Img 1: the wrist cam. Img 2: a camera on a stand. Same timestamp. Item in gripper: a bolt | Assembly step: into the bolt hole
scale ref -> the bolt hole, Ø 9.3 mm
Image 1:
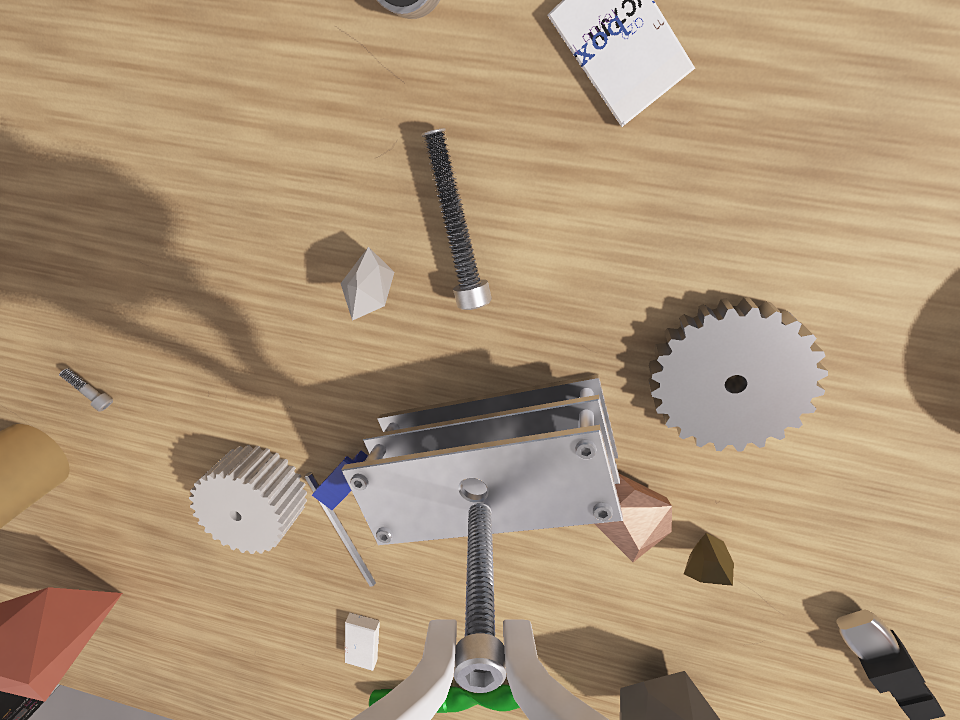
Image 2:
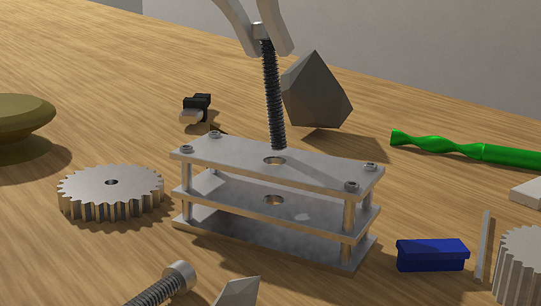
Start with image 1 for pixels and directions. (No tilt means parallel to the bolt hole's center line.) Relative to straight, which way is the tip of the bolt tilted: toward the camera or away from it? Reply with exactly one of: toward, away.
away

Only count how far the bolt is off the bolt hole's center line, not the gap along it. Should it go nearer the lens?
Yes

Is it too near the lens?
No

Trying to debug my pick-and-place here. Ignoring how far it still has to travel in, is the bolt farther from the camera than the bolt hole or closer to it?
Farther

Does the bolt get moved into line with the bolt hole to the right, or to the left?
left

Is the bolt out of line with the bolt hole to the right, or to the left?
right

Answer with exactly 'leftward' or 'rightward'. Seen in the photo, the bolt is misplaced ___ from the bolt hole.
rightward

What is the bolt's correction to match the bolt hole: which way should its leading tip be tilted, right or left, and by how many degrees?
Right, 10.8 degrees

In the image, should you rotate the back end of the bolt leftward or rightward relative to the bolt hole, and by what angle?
Leftward, 10.8°

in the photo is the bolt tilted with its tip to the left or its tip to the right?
left
